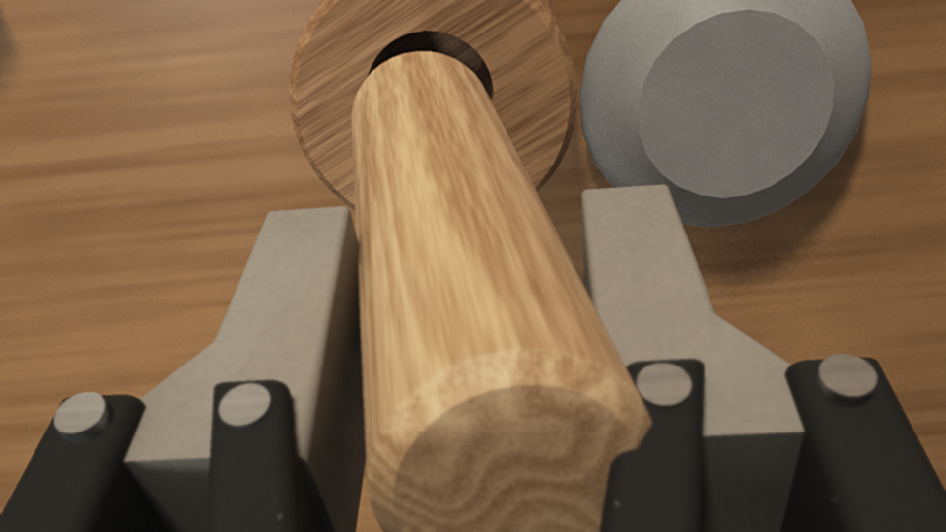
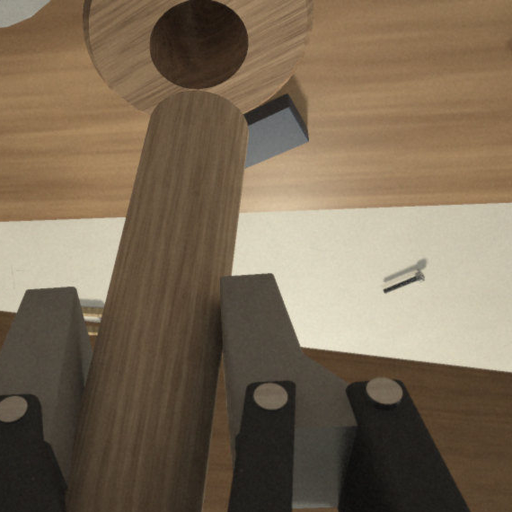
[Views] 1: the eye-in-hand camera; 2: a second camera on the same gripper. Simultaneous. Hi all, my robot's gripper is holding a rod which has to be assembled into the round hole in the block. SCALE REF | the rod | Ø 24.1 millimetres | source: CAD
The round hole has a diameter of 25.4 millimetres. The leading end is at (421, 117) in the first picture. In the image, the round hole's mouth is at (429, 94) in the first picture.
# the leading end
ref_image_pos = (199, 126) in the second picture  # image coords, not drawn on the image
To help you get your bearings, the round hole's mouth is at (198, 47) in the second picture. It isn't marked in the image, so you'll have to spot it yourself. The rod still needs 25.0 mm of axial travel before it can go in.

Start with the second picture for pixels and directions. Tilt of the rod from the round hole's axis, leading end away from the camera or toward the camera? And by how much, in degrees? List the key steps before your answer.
Leading end at (199, 126)
50 mm back along its center line: (167, 302)
If it were straight, that would be at (198, 304)
The difference has a component of 0.3 px away from the camera
At about 2.61 px/mm, that's 0.3 / 2.61 = 0.1 mm
Its back end leans asin(0.1 / 50) = 0° that way
=> 0°
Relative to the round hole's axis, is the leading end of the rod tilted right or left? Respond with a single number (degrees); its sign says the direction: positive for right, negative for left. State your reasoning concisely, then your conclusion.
Leading end at (199, 126)
50 mm back along its center line: (167, 302)
If it were straight, that would be at (198, 304)
The difference has a component of 31.0 px left
At about 5.02 px/mm, that's 31.0 / 5.02 = 6.2 mm
Its back end leans asin(6.2 / 50) = 7° that way, so its leading end points right
=> 7
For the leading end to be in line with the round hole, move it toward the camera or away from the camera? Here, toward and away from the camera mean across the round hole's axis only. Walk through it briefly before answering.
The second picture: leading end at (199, 126), round hole at (198, 47)
The first picture: leading end at (421, 117), round hole at (429, 94)
Let g be the gap along the axis, d the offset away from the second picture's camera, and s the offset to the right in the second picture
s ≈ 0.3 mm
In the second picture it looks 17.3 mm out along the axis: 0.57 g + 0.82 d = 17.3
In the first picture it looks 4.1 mm out along the axis: 0.29 g - 0.94 d + 0.18 s = 4.1
Solving: g = 25.3 mm, d = 3.5 mm
=> toward
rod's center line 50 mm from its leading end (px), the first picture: (453, 241)
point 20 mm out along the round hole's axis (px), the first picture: (425, 127)
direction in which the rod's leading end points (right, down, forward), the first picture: [-0.13, -0.45, 0.88]
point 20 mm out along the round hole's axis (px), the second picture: (198, 100)
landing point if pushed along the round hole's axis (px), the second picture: (199, 59)
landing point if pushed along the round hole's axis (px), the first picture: (426, 77)
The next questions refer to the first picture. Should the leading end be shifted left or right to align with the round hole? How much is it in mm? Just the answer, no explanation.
right, 1.0 mm
